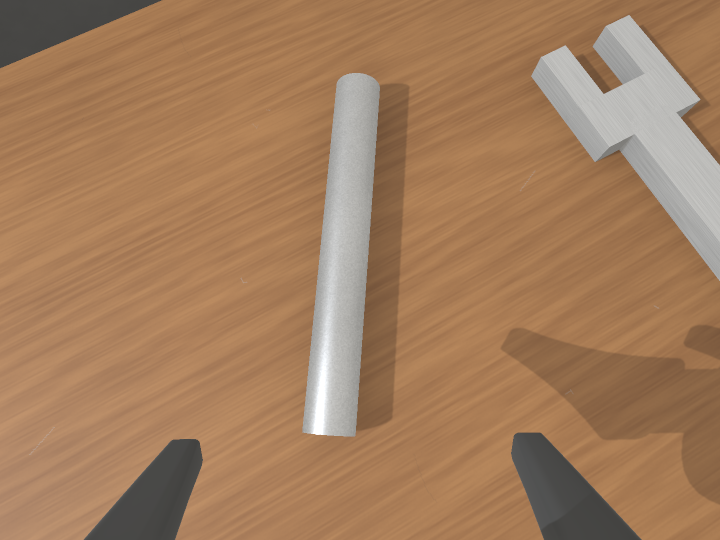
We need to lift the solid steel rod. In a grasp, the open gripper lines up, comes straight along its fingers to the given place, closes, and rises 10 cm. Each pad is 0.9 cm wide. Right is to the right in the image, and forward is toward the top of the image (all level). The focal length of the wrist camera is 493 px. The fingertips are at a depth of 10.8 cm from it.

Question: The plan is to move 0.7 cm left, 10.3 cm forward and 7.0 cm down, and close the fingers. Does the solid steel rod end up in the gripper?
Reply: No
